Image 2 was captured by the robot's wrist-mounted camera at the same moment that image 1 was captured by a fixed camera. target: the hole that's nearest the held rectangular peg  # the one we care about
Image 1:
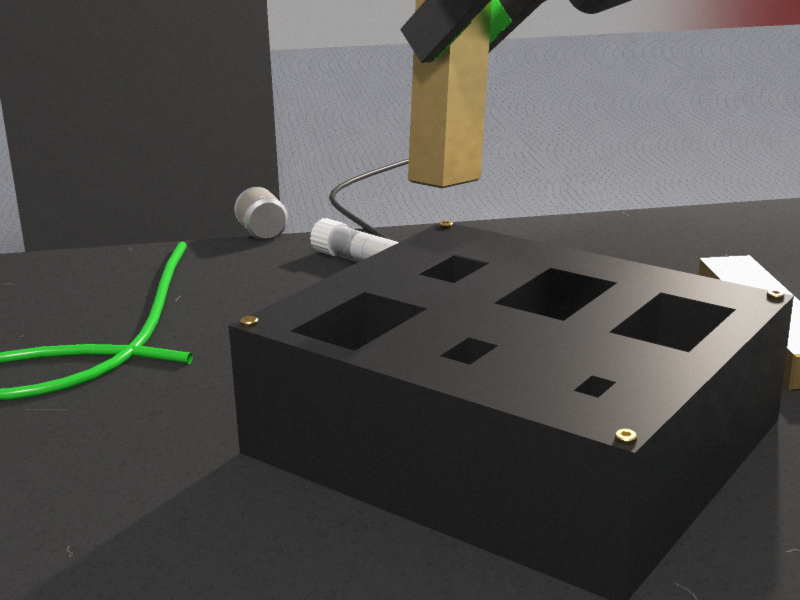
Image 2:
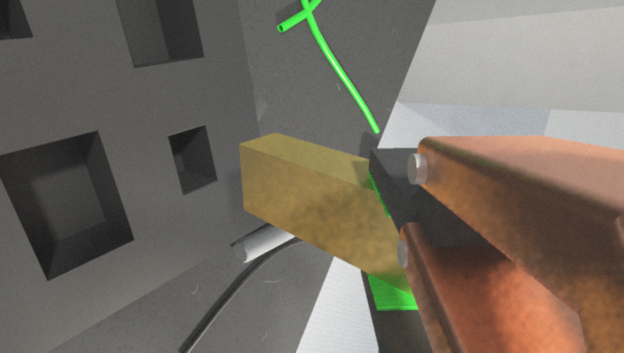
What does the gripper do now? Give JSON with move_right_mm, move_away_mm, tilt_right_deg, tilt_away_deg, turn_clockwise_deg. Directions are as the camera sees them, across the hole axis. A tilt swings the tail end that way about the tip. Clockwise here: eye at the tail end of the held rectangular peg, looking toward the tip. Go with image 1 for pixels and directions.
{"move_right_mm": 3.5, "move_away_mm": -2.4, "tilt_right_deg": -3, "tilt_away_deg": -6, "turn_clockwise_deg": -3}
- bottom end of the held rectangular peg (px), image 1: x=444, y=181
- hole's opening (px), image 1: x=453, y=268
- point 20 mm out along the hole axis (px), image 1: x=453, y=223
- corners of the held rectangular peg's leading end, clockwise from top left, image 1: x=411, y=182, x=446, y=175, x=476, y=180, x=442, y=188
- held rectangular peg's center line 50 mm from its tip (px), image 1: x=451, y=57
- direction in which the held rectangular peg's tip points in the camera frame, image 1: [-0.04, 0.95, 0.30]
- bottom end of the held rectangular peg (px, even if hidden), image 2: x=257, y=170
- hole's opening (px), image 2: x=195, y=159
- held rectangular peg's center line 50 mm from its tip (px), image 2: x=370, y=214
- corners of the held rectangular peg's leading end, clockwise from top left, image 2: x=239, y=145, x=271, y=135, x=273, y=191, x=244, y=205
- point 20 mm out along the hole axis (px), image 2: x=222, y=166
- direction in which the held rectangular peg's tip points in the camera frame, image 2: [-0.75, -0.27, 0.60]
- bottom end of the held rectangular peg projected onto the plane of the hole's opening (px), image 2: x=203, y=156
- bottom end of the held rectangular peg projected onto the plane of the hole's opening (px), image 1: x=444, y=266
